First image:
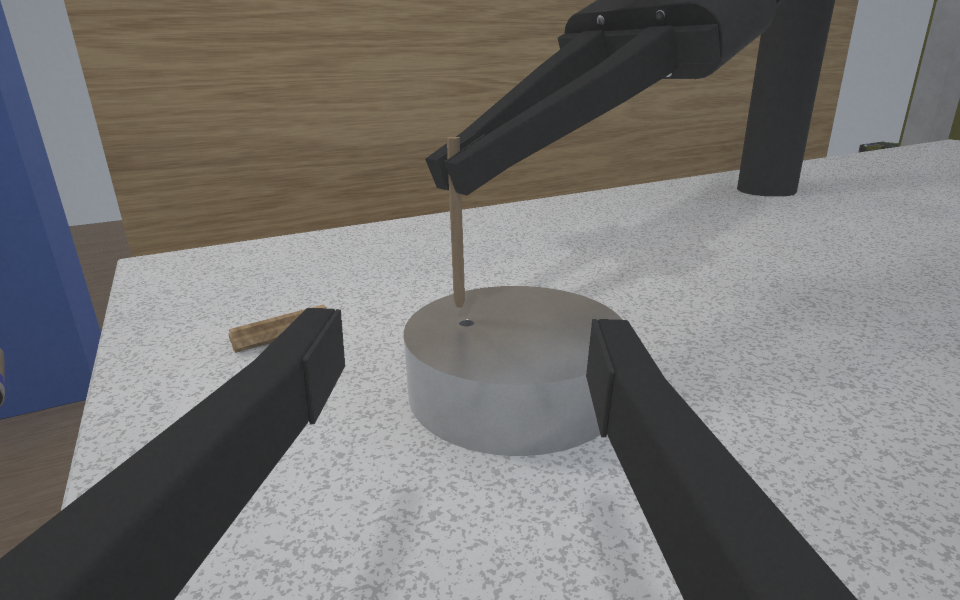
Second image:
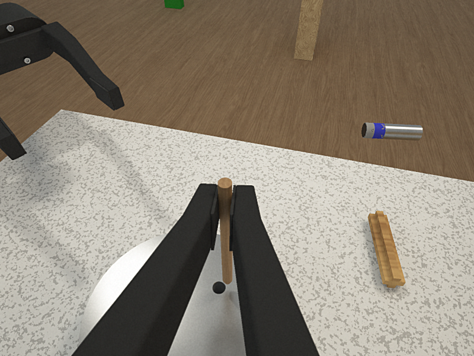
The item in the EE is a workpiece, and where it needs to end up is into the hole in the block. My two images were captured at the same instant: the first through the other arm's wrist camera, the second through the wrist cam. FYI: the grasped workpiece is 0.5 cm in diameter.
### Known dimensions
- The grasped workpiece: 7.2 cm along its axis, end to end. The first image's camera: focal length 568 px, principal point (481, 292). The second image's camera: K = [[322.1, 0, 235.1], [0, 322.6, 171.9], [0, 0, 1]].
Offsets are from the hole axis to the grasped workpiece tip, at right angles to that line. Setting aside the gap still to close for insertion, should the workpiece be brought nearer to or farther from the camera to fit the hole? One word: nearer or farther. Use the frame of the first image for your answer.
nearer
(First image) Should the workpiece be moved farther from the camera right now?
No
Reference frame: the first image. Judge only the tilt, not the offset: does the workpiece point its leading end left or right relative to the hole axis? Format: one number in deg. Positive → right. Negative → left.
0
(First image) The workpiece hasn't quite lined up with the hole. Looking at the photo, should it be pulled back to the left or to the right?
It should be pulled back to the right.
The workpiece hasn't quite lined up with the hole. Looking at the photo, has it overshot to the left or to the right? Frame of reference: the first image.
It has overshot to the left.
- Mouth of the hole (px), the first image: (466, 323)
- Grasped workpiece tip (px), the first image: (459, 306)
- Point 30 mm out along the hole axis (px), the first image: (464, 258)
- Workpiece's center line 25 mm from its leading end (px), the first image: (457, 252)
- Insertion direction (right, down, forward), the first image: [0.02, 0.93, 0.38]
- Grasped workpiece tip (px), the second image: (227, 281)
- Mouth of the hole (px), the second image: (219, 287)
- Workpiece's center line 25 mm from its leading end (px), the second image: (226, 255)
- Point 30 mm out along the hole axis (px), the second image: (216, 256)
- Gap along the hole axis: 6.5 mm
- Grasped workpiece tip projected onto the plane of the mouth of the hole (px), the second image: (227, 287)
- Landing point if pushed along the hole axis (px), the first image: (460, 319)
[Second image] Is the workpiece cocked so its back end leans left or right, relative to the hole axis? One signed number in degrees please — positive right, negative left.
0
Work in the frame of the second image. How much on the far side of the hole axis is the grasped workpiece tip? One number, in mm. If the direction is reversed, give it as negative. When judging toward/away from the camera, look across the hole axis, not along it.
-0.5
